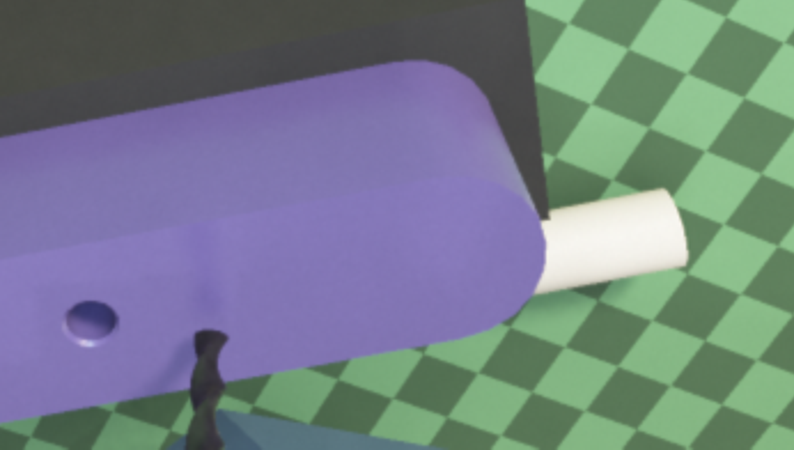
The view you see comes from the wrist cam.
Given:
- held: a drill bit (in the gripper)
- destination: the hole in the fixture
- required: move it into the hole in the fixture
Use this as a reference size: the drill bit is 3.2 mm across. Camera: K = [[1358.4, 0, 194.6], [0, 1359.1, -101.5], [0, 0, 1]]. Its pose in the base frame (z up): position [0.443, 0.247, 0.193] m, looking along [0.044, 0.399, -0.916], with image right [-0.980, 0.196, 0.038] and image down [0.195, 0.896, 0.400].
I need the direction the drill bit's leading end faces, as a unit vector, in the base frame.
[-0.04, 0.20, -0.98]
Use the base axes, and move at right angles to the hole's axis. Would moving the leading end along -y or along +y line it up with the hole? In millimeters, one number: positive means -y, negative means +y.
2
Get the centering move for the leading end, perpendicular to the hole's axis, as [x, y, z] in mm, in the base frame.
[10.6, -2.4, 0.0]
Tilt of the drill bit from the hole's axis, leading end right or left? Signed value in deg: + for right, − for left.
5
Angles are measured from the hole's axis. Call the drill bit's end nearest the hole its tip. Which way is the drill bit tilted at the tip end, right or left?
Right
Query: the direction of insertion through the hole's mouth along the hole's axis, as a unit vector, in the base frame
[0.00, 0.00, -1.00]
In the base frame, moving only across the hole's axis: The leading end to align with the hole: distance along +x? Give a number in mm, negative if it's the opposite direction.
11
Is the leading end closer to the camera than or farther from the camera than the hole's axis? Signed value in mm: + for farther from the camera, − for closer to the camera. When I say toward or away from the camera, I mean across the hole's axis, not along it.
0
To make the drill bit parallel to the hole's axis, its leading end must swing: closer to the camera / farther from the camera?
closer
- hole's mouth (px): [90, 323]
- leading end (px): [211, 336]
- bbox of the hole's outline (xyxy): [66, 304, 115, 343]
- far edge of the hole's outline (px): [91, 343]
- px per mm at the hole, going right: 11.1
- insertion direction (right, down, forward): [-0.04, -0.40, 0.92]
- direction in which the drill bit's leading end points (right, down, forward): [0.04, -0.22, 0.98]
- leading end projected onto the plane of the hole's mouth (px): [210, 322]
